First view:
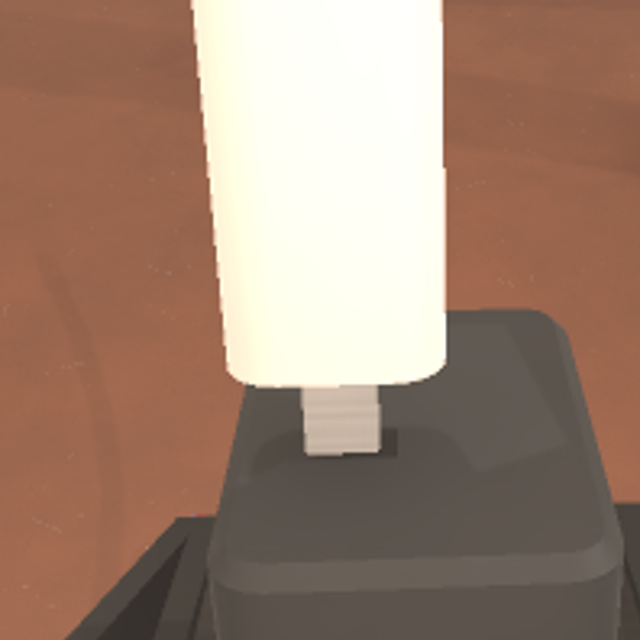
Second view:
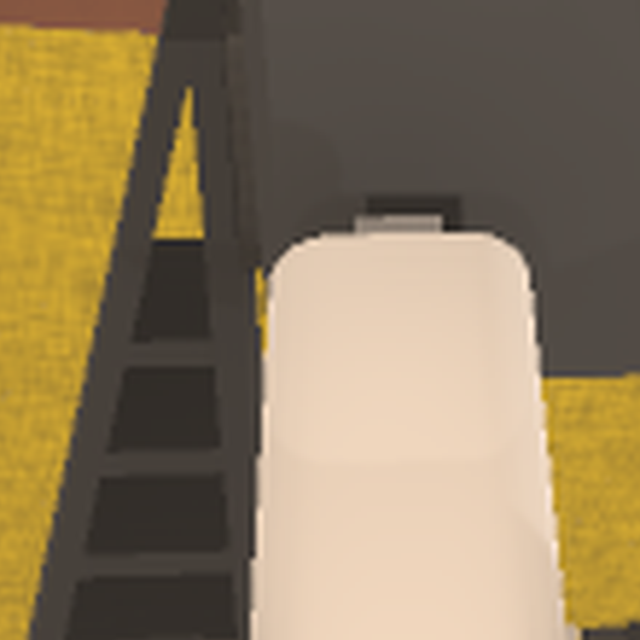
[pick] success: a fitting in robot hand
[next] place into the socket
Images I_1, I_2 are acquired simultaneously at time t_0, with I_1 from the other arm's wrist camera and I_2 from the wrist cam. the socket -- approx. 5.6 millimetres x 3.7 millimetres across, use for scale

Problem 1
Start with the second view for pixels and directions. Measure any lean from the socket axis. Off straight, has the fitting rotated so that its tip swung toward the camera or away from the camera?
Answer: Away from the camera
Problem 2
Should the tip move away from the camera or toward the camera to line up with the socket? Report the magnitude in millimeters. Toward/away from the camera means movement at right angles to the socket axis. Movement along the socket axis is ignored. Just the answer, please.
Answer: toward, 0.7 mm
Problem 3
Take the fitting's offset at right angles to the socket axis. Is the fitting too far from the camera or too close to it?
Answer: Too far from the camera, by 0.7 mm.
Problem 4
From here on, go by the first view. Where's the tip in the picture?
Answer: x=343, y=442
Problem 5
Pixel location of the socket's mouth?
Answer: x=357, y=443
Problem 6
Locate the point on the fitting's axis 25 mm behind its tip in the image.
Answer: x=324, y=80
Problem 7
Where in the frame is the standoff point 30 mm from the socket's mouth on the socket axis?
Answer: x=335, y=8
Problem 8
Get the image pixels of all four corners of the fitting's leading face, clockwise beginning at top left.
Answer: x=309, y=432, x=379, y=430, x=379, y=452, x=306, y=454
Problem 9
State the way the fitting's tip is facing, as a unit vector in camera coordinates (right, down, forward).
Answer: [0.00, 0.91, 0.41]
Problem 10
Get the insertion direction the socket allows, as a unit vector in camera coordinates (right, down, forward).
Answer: [-0.01, 0.89, 0.46]
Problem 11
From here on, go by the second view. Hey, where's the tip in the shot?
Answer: x=399, y=237
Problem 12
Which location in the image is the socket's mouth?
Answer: x=414, y=220
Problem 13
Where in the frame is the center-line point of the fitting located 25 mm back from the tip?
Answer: x=406, y=544
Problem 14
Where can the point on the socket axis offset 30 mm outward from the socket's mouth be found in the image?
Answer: x=428, y=625
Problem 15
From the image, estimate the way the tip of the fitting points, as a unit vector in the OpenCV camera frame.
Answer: [-0.06, -0.61, 0.79]
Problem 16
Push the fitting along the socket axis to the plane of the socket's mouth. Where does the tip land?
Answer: x=399, y=230
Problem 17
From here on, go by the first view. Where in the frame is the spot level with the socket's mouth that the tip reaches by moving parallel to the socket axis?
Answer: x=344, y=449
